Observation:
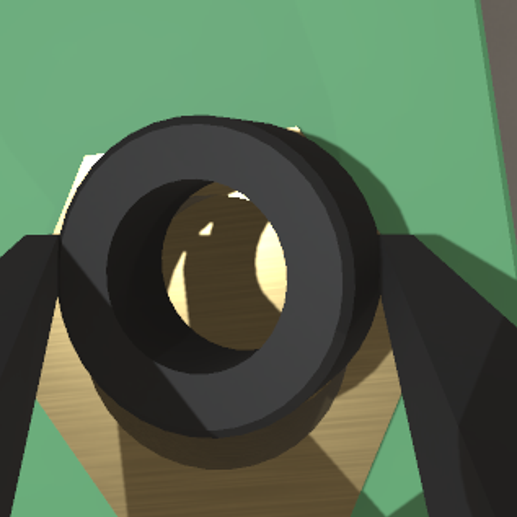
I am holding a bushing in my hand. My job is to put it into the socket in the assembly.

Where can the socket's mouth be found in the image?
(212, 331)
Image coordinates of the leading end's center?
(240, 263)
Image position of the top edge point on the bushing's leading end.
(239, 121)
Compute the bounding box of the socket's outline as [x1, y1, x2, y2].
[82, 195, 350, 469]
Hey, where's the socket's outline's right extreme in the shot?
(350, 335)
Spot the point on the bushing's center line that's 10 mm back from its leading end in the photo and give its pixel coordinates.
(208, 272)
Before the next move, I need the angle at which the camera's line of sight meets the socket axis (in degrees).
13 degrees
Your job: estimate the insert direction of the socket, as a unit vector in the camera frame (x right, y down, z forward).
[0.17, 0.05, 0.98]
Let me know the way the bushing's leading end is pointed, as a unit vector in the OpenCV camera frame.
[0.35, 0.04, 0.94]
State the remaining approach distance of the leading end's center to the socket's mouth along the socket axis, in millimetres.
Hard to tell from nearly end-on: about 0 to 14 mm. A side view would settle it.
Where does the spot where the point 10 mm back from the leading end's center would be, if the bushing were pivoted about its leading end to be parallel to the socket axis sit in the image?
(225, 271)
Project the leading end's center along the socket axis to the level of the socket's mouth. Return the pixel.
(249, 258)
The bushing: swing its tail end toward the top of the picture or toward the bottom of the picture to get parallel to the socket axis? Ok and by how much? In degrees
0 degrees
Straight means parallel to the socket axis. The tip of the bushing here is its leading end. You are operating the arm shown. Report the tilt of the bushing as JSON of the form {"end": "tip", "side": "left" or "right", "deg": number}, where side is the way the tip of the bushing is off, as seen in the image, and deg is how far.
{"end": "tip", "side": "right", "deg": 10}
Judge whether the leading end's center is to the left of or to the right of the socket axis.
Right
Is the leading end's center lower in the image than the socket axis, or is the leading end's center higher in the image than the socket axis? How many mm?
Higher, 8.8 mm
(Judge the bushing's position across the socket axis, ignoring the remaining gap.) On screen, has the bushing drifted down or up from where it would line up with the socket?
Up
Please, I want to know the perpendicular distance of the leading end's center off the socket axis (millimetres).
9.9 mm
